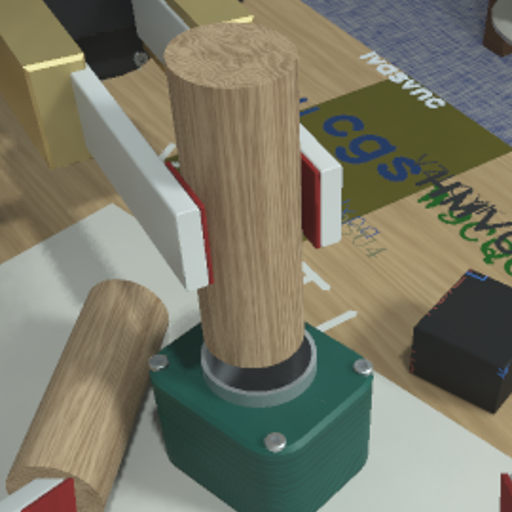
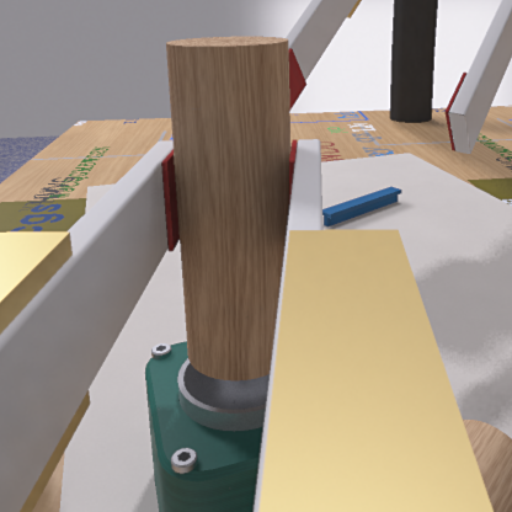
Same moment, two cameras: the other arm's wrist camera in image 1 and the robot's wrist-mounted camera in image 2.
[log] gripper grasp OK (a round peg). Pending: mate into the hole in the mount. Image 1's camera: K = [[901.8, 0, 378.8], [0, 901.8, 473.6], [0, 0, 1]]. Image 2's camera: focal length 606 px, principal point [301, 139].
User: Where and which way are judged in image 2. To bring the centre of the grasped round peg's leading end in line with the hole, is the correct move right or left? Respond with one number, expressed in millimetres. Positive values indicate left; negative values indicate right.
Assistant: 1
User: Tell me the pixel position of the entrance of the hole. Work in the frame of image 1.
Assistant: [258, 353]
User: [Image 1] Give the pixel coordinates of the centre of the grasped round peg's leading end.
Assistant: [254, 332]
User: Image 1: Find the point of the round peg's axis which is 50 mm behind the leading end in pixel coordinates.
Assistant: [241, 179]
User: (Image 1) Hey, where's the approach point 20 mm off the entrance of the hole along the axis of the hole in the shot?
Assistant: [254, 300]
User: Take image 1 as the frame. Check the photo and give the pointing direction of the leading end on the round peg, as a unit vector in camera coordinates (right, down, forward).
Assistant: [-0.05, 0.62, 0.79]
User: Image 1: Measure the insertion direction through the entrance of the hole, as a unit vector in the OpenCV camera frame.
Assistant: [-0.05, 0.62, 0.79]
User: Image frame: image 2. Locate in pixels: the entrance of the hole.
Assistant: [241, 371]
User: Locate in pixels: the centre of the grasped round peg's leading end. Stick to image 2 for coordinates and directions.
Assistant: [241, 347]
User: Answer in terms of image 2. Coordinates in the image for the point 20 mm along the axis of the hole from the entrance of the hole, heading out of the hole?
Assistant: [237, 304]
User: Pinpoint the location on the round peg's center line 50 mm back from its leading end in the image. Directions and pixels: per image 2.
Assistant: [233, 167]
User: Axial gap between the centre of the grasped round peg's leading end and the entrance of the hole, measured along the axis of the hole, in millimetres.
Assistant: 8 mm
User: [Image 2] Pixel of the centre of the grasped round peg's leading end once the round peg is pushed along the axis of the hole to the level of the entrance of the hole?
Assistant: [243, 373]
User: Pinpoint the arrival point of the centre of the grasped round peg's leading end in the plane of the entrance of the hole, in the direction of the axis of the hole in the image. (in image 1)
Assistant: [255, 352]
